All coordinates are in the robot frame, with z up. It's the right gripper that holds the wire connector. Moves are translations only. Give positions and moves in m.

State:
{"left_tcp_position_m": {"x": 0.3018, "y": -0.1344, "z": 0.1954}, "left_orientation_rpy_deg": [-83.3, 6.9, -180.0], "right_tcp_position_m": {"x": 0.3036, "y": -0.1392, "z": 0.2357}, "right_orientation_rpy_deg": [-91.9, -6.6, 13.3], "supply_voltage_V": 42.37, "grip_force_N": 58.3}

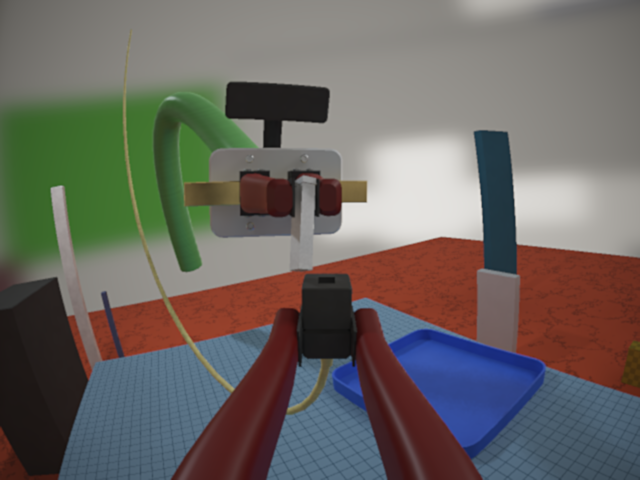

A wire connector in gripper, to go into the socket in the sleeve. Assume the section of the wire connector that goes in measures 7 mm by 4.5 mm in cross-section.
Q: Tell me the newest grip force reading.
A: 58.3 N
